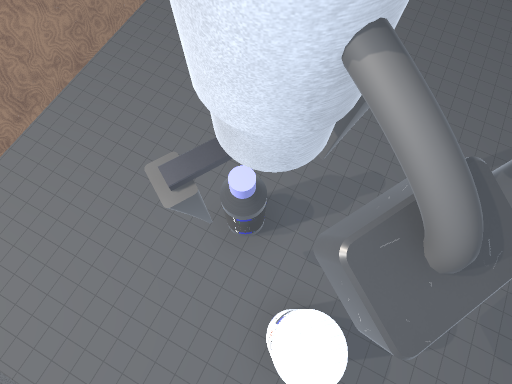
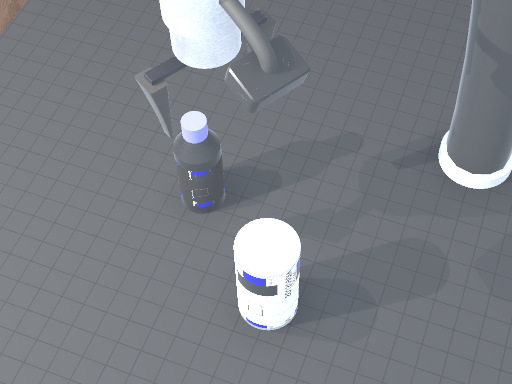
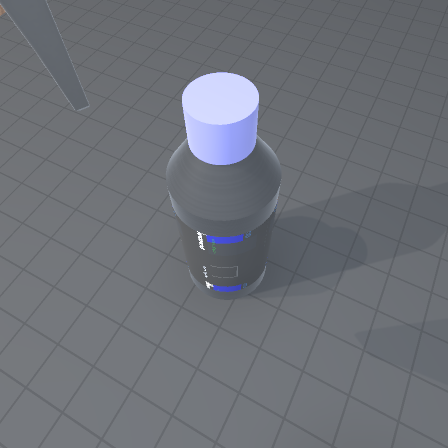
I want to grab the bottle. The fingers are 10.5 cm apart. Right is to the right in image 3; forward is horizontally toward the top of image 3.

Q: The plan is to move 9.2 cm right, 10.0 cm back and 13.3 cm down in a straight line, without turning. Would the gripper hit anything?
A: Yes.
